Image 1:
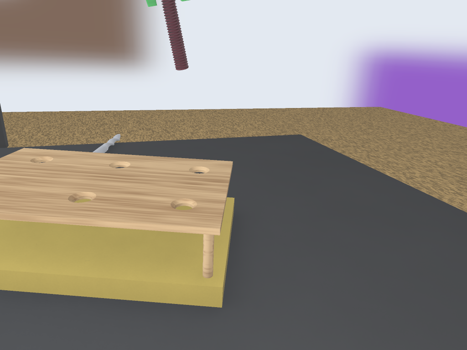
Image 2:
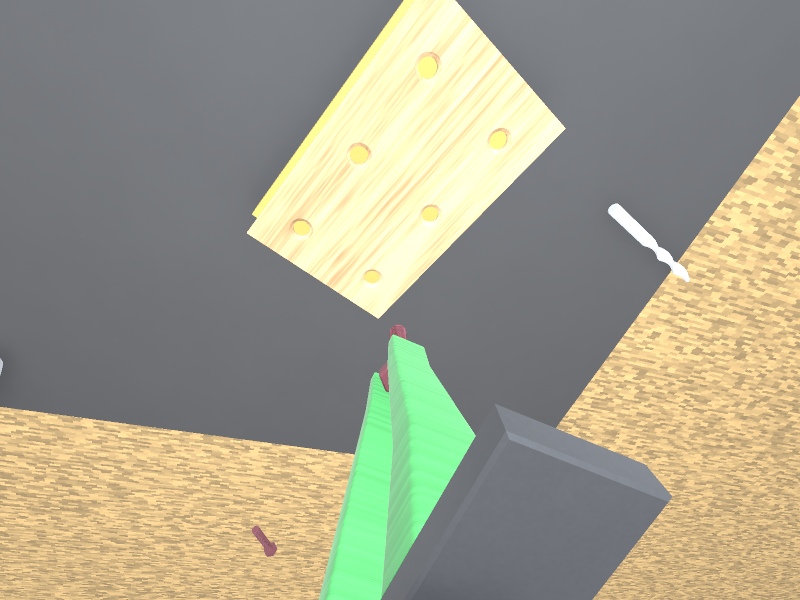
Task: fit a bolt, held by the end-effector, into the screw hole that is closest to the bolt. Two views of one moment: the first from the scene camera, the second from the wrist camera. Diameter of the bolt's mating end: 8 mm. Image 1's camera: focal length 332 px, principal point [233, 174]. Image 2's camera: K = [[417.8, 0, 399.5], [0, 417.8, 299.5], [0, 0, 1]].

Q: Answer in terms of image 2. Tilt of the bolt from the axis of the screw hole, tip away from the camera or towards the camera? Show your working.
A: If it were straight, the bolt would be seen about 37° from end-on
It's seen about 22° from end-on
Its back end leans 37 - 22 = 15° towards the camera, so its tip points away from the camera
So: Away
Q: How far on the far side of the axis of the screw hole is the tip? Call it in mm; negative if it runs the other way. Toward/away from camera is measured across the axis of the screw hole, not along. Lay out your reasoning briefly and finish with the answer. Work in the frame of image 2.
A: Image 2: tip at [398, 332], screw hole at [372, 278]
Image 1: tip at [182, 68], screw hole at [199, 169]
Let g be the gap along the axis, d the offset away from image 2's camera, and s the offset to the right in image 2
s ≈ 11.3 mm
In image 2 it looks 25.4 mm out along the axis: 0.5 g + 0.87 d - 0.04 s = 25.4
In image 1 it looks 59.4 mm out along the axis: 0.94 g + 0.2 d + 0.28 s = 59.4
Solving: g = 61.0 mm, d = -5.3 mm
So: -5.3
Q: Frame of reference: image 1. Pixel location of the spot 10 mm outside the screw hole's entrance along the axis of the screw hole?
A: [199, 154]
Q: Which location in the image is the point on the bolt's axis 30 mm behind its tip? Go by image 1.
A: [170, 12]
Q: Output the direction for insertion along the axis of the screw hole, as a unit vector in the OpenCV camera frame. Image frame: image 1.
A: [-0.05, 0.93, 0.36]
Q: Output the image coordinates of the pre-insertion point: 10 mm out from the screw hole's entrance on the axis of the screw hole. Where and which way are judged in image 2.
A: [372, 287]
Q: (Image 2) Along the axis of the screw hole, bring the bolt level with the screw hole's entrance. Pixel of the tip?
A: [390, 270]
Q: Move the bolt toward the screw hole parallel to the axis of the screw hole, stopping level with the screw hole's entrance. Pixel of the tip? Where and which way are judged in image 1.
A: [182, 166]
